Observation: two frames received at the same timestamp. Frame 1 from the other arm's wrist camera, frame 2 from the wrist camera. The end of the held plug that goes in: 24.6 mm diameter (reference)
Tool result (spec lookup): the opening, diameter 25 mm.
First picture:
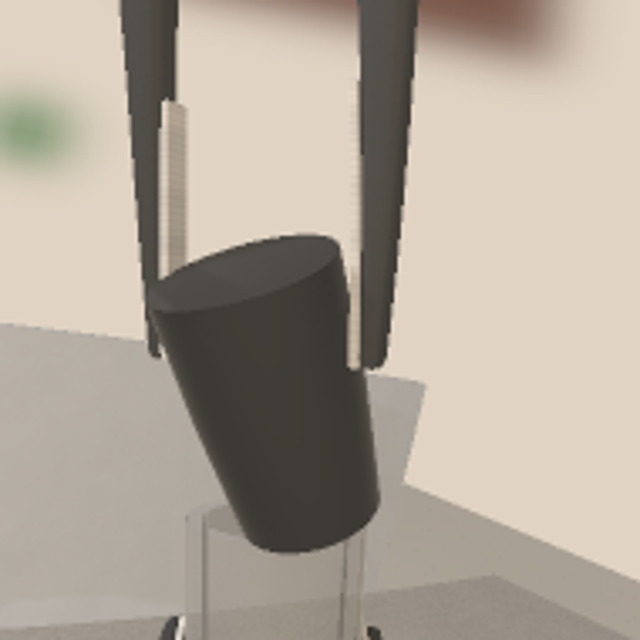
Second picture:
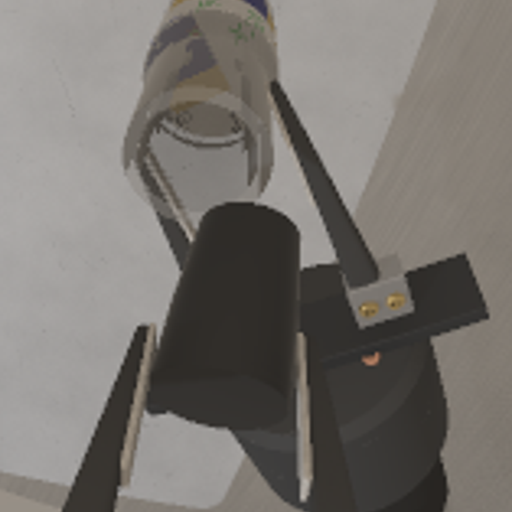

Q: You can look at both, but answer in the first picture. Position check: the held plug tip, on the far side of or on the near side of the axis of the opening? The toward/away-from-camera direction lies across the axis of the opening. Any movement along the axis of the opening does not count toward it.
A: near side
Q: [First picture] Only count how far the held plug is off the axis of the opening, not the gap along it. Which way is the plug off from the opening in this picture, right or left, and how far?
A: Right, 5.4 mm
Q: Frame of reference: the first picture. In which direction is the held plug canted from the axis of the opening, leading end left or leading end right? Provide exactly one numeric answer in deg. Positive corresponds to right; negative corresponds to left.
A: 15
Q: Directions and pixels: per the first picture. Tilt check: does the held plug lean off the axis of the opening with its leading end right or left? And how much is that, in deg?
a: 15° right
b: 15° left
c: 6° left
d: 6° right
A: a
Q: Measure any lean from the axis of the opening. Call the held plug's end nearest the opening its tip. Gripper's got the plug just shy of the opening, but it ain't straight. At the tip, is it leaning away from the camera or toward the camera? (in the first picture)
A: Away
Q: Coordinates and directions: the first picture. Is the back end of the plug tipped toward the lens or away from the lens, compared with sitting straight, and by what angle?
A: Toward the lens, 19°
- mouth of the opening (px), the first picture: [275, 518]
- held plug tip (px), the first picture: [309, 508]
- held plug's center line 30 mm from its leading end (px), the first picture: [257, 323]
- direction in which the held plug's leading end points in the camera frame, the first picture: [0.29, 0.85, 0.44]
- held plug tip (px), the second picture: [249, 234]
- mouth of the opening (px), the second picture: [197, 158]
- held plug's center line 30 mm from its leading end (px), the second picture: [224, 363]
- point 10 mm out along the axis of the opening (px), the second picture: [193, 179]
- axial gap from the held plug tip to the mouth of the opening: 6.4 mm
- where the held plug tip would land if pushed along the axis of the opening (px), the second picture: [249, 219]
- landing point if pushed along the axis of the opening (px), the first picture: [308, 549]
